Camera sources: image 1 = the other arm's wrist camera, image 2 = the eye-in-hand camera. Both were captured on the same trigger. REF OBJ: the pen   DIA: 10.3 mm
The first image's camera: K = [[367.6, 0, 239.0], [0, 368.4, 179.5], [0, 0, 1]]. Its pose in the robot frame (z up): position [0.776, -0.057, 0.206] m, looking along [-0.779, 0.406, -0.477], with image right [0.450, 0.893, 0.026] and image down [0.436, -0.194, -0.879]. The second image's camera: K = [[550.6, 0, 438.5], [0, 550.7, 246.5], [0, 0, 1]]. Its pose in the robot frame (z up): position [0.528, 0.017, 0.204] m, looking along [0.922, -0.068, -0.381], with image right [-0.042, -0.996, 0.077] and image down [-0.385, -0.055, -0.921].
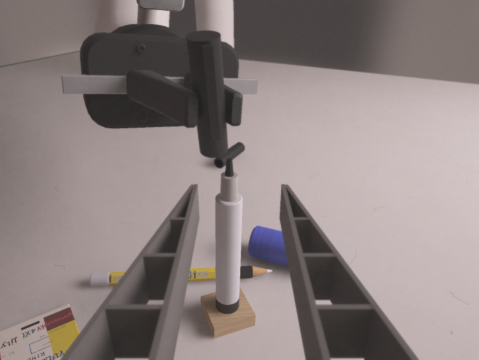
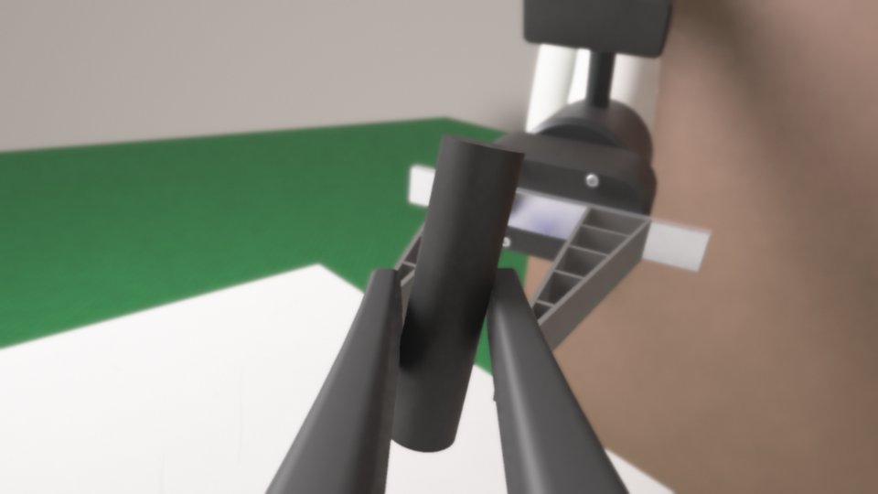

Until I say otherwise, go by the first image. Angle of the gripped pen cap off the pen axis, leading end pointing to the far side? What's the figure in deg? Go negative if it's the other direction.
9.9

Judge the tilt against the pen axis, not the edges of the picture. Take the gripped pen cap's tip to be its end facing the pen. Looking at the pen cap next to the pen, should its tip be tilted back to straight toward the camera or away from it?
Its tip should be tilted back toward the camera.

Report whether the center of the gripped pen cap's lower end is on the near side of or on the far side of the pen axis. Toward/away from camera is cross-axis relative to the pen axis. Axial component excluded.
near side

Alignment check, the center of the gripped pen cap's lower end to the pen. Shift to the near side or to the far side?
far side

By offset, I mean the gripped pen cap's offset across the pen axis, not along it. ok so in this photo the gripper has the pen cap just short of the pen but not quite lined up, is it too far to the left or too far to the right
too far to the left

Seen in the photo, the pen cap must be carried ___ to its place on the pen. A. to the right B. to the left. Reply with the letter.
A

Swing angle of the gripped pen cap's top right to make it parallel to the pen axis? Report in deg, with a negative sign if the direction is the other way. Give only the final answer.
3.9

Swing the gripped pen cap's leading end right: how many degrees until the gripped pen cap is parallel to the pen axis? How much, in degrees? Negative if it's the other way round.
-3.9
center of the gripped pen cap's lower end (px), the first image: [214, 150]
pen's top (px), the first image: [229, 159]
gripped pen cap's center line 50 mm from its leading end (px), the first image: [204, 53]
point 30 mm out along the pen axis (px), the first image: [230, 105]
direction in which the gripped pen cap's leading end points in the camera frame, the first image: [0.04, 0.78, 0.62]
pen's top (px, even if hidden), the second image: [367, 468]
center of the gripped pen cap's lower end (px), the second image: [419, 430]
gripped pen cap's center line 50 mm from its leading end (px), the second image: [474, 185]
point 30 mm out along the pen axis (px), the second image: [371, 339]
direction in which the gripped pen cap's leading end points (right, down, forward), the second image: [-0.20, 0.95, 0.25]
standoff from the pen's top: 8.0 mm
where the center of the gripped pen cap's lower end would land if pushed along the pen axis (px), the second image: [417, 461]
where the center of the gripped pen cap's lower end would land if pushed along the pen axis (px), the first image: [214, 164]
